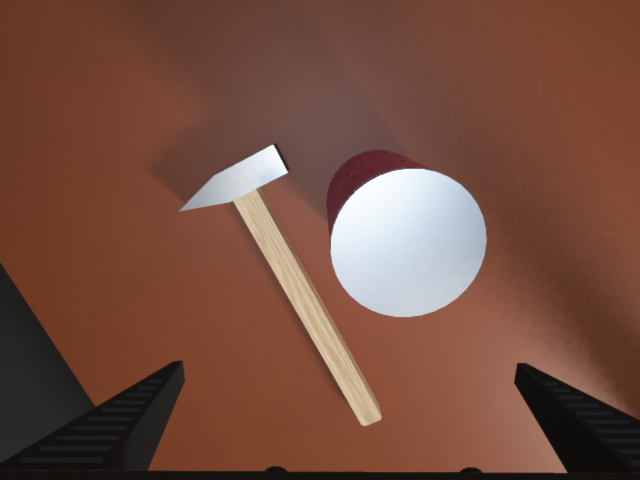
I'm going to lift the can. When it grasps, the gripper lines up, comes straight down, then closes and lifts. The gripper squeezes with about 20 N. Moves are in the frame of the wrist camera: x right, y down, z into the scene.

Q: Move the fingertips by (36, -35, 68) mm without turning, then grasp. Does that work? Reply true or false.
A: false

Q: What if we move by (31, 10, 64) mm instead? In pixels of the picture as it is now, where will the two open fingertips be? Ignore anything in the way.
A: (299, 347) and (516, 348)

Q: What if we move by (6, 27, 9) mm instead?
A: (211, 444) and (518, 446)

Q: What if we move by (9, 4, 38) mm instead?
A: (237, 350) and (491, 351)
